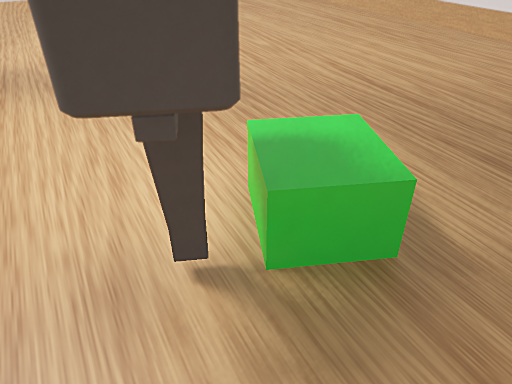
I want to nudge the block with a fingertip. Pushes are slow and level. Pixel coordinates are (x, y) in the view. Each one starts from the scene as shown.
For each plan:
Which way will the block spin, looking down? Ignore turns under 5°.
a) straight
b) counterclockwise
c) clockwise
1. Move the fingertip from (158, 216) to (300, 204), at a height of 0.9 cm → a
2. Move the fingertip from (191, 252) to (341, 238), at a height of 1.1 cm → b
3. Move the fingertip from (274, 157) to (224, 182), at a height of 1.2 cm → b
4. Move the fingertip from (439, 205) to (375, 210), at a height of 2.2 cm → c
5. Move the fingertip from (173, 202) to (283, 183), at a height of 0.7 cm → c
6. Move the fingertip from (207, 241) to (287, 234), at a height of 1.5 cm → b
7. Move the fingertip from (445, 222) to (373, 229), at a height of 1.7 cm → c
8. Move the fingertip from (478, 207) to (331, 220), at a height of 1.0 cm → c
